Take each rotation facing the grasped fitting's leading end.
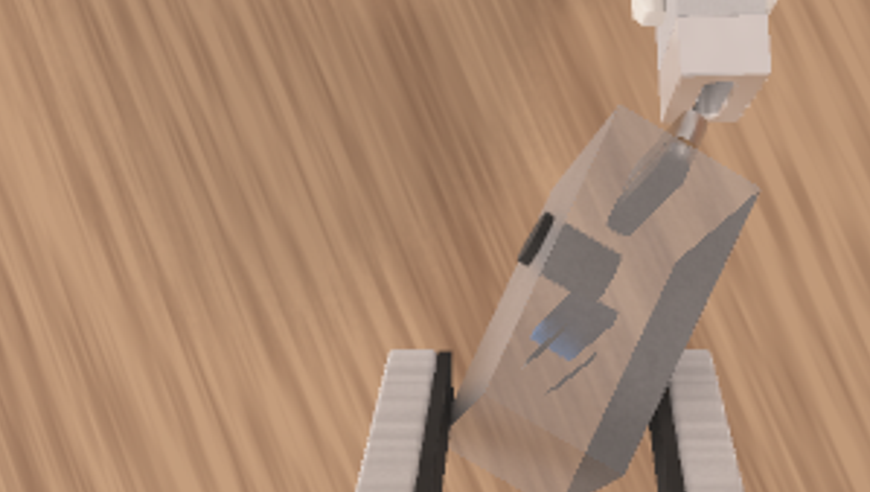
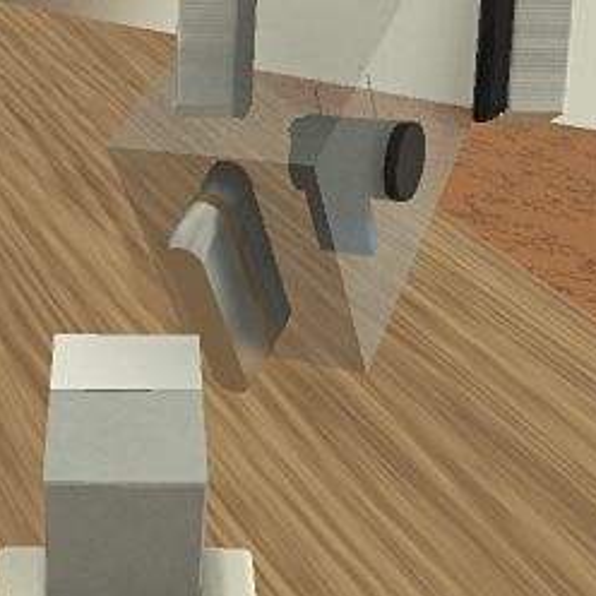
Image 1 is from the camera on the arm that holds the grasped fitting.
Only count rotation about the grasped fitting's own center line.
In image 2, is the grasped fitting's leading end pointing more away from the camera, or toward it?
toward
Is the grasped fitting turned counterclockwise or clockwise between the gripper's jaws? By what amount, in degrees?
20° counterclockwise
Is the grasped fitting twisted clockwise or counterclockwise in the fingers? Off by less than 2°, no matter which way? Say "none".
counterclockwise
